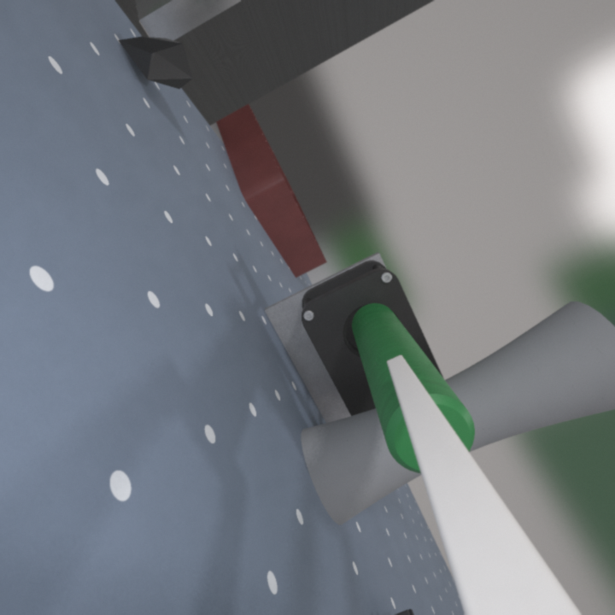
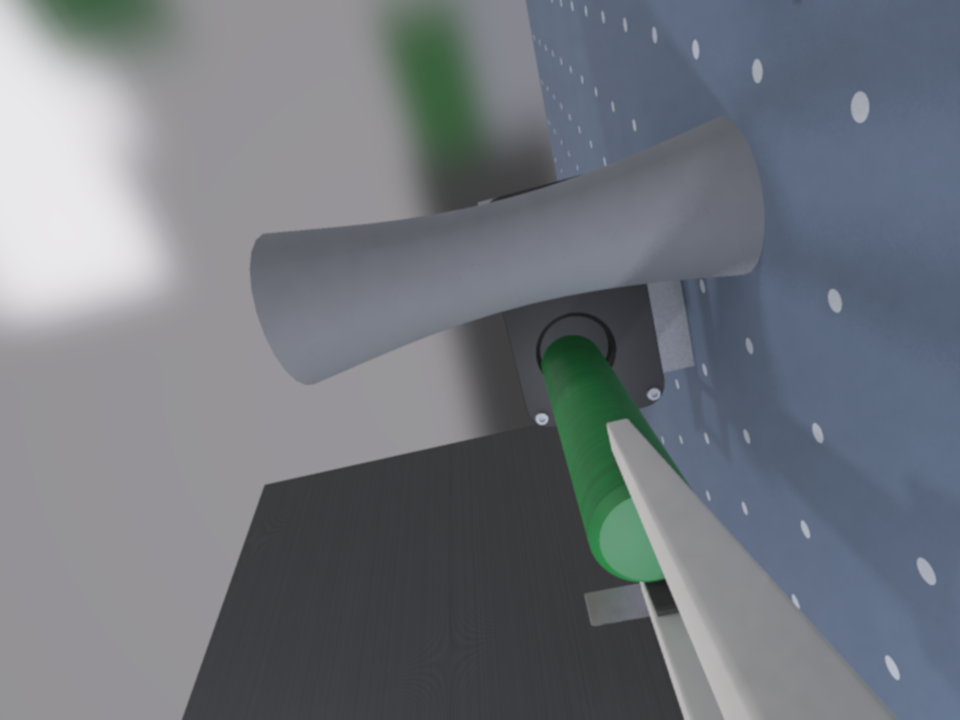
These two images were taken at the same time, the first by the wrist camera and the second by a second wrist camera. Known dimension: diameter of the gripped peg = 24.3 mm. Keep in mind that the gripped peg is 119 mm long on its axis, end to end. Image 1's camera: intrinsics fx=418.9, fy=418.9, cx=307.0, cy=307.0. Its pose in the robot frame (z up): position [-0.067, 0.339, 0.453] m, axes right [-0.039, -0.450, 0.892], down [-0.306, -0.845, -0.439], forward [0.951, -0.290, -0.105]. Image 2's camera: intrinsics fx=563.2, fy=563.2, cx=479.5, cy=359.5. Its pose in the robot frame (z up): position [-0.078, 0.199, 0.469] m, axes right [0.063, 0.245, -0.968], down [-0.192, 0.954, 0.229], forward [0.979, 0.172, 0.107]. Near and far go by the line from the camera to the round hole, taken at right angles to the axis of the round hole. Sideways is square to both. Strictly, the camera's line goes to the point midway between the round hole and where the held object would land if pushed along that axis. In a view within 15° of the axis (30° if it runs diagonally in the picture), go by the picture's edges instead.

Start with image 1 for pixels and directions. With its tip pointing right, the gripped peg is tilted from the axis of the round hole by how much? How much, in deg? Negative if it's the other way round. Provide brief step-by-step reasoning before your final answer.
Tip at (373, 324)
50 mm back along its center line: (389, 354)
If it were straight, that would be at (392, 356)
The difference has a component of 1.6 px left
At about 2.33 px/mm, that's 1.6 / 2.33 = 0.7 mm
Its back end leans asin(0.7 / 50) = 1° that way, so its tip points right
=> 1
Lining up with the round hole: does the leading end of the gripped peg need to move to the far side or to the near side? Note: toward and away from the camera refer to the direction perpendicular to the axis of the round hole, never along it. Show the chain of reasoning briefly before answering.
Image 1: tip at (373, 324), round hole at (372, 332)
Image 2: tip at (571, 362), round hole at (575, 351)
Let g be the gap along the axis, d the offset away from image 1's camera, and s the offset to the right in image 1
s ≈ 2.9 mm
In image 1 it looks -3.4 mm out along the axis: 0.34 g + 0.94 d - 0.02 s = -3.4
In image 2 it looks 3.2 mm out along the axis: 0.27 g - 0.95 d - 0.17 s = 3.2
Solving: g = 0.5 mm, d = -3.7 mm
=> far side
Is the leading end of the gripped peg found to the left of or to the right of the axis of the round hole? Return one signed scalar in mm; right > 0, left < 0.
2.9
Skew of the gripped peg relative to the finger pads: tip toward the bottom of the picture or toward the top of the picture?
down
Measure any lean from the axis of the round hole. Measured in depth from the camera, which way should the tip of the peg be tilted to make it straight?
Toward the camera
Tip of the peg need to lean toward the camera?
Yes
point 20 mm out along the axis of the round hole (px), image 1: (378, 344)
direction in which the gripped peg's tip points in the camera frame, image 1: [0.02, -0.22, 0.98]
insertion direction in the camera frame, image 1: [-0.01, -0.24, 0.97]
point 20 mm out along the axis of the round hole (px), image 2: (582, 365)
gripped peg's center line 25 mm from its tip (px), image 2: (580, 383)
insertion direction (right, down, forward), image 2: [0.04, -0.26, 0.96]
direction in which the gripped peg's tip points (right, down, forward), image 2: [0.02, -0.29, 0.96]
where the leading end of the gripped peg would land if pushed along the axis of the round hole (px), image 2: (571, 362)
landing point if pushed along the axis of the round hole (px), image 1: (373, 323)
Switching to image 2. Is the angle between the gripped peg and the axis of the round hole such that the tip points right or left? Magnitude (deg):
0°
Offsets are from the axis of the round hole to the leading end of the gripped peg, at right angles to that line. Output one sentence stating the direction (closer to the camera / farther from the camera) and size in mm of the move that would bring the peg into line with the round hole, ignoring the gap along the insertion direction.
Move it 3.3 mm closer to the camera.
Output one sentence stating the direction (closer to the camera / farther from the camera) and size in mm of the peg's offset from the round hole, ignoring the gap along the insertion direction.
The peg is 3.3 mm farther from the camera.
